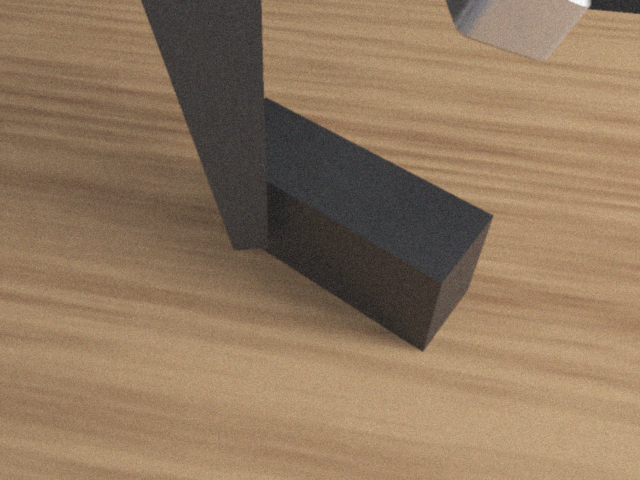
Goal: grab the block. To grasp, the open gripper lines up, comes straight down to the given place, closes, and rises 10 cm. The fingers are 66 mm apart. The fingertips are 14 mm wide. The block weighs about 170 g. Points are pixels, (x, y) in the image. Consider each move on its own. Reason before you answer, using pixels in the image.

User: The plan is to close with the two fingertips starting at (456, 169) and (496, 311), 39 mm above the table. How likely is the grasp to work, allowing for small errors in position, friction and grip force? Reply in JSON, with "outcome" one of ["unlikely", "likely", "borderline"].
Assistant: Way in: clear.
The fingers overlap it by 12 mm from their tips.
They meet a corner or a slope.
That's too steep for friction to hold.
Answer: {"outcome": "unlikely"}

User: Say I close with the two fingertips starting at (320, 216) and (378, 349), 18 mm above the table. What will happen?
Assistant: Way in: a finger hits the block at (335, 159).
Answer: A finger hits the block on the way in.
